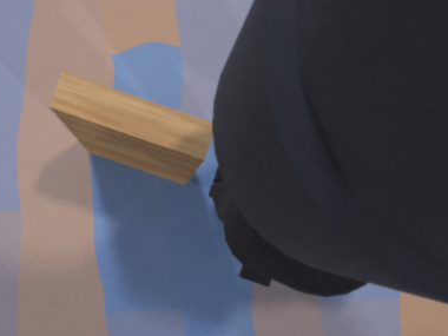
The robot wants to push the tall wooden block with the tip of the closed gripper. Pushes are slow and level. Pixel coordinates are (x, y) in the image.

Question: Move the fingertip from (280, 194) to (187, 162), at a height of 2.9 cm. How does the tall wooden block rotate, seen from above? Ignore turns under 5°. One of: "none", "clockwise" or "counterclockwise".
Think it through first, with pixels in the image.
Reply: In the image, it goes mostly left.
The center of mass is at (137, 141). Projected to the push's height, it's at (138, 149).
The push's line passes through the center of mass.
Pushing left, through the center of mass, slides it with almost no turn.
Answer: none
